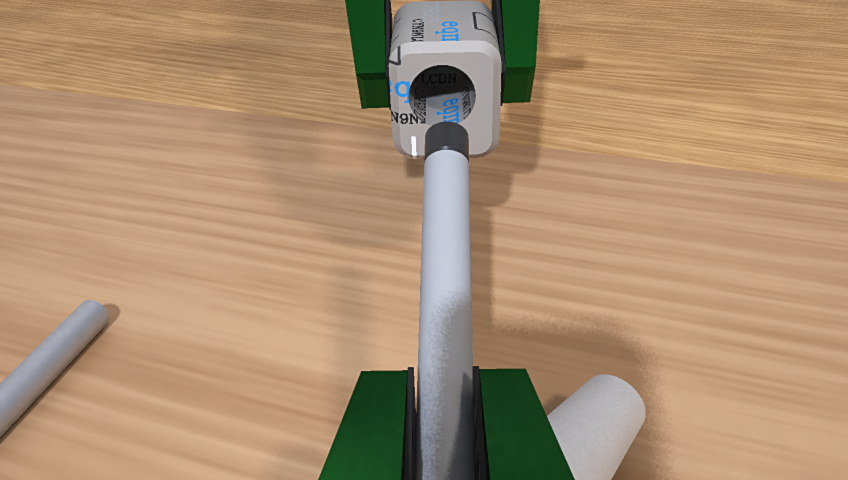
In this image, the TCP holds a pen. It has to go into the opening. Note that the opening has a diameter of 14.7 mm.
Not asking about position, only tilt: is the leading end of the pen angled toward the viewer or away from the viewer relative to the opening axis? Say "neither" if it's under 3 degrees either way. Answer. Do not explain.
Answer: toward
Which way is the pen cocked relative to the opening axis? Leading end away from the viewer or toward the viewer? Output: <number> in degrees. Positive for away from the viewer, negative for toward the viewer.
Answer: -16
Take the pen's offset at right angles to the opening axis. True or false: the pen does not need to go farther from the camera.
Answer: False
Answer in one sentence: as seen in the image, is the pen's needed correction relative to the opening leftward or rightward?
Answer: Its needed correction is leftward.
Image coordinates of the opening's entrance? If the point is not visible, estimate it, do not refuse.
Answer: (442, 96)
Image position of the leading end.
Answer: (446, 134)
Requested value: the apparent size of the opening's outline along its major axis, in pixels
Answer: 67 px
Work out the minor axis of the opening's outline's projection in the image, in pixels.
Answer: 62 px
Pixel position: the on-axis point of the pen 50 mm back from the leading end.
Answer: (445, 354)
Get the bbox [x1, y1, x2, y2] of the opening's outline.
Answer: [408, 65, 475, 127]
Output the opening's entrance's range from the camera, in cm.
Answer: 18.1 cm
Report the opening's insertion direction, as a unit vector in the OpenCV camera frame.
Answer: [0.01, -0.55, 0.83]
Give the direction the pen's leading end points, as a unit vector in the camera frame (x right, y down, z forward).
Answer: [0.02, -0.77, 0.64]
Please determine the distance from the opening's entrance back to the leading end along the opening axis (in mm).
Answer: 22 mm
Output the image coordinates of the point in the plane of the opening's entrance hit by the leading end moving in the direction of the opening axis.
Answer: (445, 89)
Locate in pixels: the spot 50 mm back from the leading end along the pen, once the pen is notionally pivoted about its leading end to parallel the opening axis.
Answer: (452, 289)
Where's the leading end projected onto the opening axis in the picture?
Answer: (443, 142)
